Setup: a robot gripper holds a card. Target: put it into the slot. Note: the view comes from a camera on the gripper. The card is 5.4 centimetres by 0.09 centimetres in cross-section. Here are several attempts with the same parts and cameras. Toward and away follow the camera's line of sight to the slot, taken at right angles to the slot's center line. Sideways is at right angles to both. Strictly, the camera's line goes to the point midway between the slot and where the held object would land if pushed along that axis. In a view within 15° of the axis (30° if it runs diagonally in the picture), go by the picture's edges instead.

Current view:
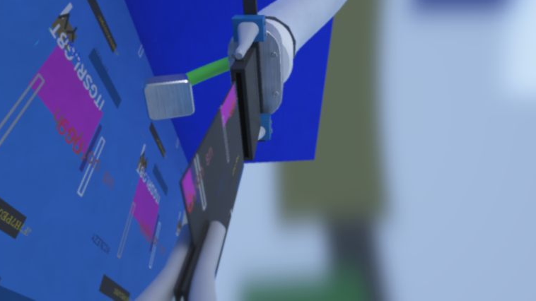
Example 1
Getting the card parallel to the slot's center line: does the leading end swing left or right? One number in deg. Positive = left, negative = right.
0
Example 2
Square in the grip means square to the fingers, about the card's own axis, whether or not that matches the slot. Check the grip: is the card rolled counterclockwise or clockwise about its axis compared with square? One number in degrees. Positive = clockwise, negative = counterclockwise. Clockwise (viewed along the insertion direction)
-2
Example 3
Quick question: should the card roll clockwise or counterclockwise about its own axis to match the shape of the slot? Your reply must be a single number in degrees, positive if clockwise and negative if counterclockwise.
0
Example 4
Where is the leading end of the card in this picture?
[239, 126]

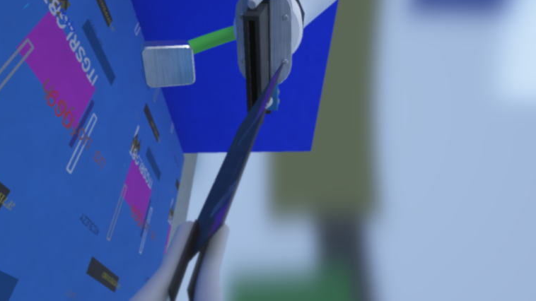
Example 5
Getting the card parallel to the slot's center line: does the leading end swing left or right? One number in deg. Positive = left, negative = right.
5
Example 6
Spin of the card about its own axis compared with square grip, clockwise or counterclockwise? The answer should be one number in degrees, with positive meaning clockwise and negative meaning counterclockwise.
29
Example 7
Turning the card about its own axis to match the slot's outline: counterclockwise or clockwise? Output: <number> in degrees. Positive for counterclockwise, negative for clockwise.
30
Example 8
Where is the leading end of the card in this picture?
[259, 98]

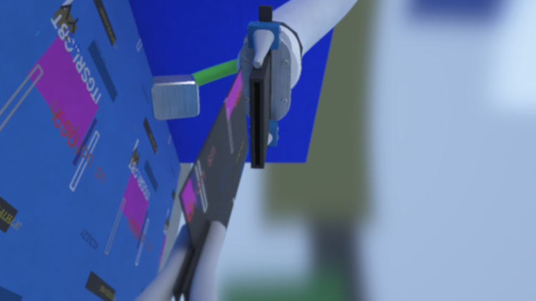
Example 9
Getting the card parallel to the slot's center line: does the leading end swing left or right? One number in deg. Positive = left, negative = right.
1
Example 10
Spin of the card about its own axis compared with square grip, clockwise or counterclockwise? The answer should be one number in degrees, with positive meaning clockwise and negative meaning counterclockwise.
0
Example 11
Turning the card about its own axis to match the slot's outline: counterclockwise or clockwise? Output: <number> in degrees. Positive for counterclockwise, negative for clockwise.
-1
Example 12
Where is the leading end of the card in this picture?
[245, 111]

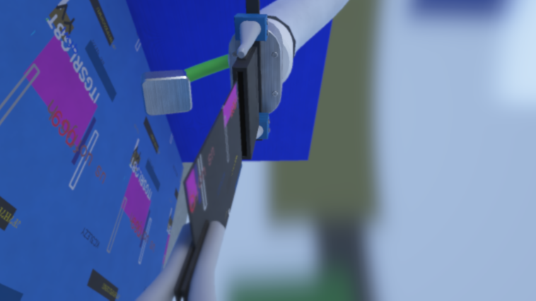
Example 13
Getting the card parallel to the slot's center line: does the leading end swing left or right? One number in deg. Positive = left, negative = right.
0
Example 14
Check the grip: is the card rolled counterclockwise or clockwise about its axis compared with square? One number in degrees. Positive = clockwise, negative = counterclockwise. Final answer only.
0
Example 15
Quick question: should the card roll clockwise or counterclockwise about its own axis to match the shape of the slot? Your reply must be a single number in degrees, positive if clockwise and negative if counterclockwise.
0
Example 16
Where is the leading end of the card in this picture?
[239, 126]

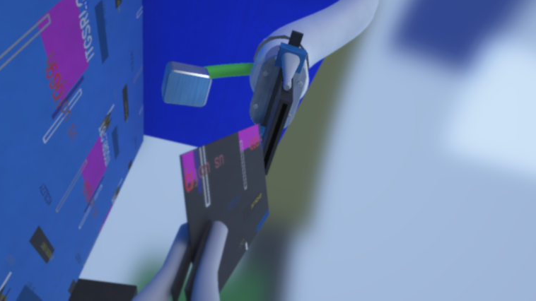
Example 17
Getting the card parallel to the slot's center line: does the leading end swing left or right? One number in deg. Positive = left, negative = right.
13
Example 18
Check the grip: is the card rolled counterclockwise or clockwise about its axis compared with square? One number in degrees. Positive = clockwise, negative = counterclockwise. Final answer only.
-6
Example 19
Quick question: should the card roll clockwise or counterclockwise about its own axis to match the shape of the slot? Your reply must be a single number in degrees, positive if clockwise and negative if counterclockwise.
25
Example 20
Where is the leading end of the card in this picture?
[264, 168]

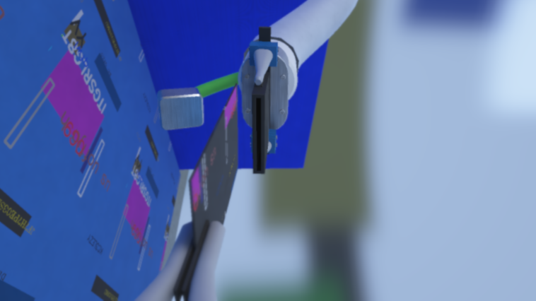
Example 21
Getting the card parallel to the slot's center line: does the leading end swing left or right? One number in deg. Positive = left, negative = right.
0
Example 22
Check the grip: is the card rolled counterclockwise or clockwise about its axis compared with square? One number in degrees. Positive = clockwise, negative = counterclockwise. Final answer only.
3
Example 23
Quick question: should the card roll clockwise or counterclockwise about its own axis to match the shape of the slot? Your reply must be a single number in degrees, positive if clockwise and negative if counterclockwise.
-2
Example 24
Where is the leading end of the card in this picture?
[237, 128]

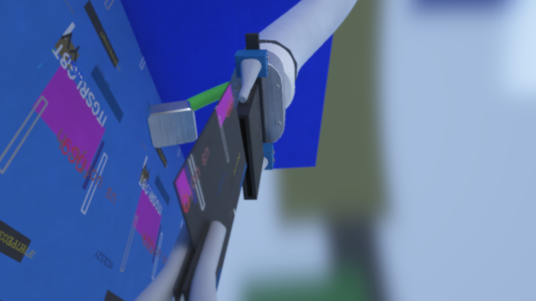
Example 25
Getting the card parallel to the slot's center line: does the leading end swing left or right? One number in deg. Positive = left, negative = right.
0
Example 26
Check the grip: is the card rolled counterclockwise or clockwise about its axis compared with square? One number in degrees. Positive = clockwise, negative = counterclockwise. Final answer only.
-6
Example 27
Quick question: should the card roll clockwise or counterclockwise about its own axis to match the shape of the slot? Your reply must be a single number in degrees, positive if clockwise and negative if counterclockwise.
3
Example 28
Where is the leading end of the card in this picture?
[238, 126]

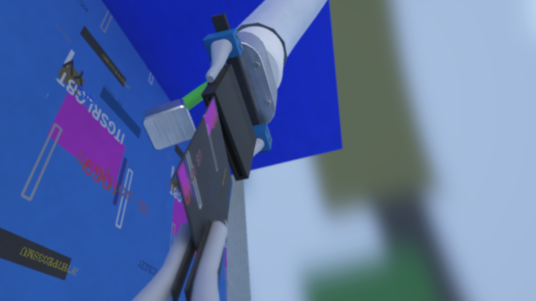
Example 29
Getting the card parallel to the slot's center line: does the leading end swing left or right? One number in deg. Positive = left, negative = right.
-3
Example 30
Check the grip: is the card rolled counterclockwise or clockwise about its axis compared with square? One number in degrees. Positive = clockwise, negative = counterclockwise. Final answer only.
-8
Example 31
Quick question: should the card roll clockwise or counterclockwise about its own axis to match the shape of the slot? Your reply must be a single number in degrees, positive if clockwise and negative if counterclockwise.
-7
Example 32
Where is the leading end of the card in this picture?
[223, 141]
